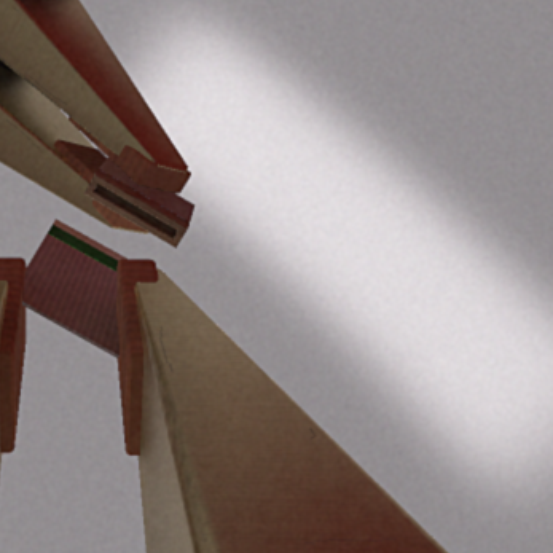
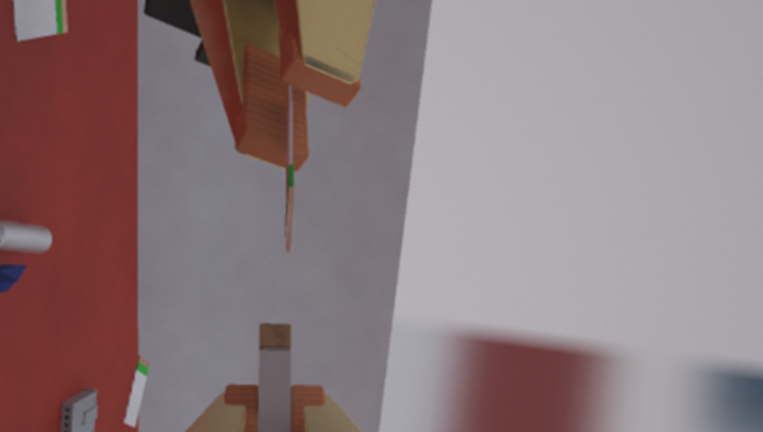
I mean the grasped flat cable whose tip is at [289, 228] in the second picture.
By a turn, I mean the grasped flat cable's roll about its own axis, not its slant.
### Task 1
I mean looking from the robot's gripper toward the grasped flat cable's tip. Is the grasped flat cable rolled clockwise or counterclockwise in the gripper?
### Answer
clockwise
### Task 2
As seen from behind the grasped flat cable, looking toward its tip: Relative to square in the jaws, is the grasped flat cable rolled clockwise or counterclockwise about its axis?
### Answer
clockwise
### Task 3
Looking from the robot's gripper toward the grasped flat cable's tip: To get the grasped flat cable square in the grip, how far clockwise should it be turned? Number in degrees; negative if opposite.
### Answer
-26.9
